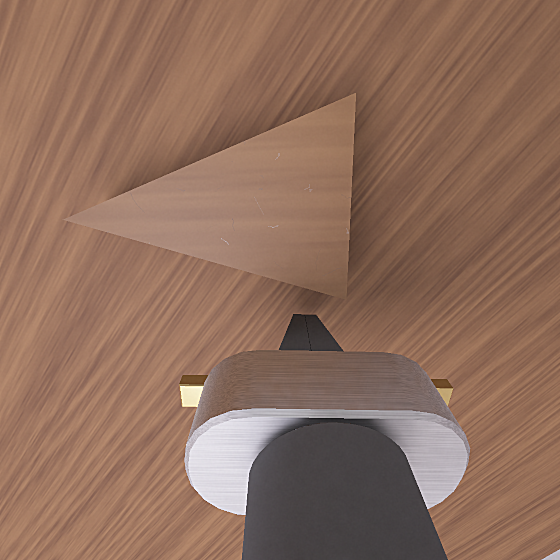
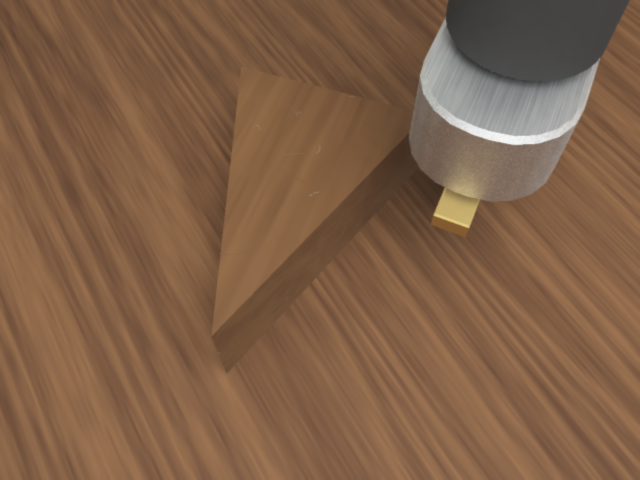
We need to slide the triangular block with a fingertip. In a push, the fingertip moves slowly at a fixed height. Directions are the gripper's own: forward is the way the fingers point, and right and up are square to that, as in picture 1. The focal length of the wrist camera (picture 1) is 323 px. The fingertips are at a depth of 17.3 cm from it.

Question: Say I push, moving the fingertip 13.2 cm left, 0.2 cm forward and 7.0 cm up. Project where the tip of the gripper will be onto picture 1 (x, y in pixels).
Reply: (17, 174)

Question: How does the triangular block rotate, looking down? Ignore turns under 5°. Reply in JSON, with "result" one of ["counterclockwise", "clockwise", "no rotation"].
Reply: {"result": "no rotation"}

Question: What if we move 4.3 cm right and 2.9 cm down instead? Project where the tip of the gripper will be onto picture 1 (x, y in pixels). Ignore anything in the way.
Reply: (376, 363)
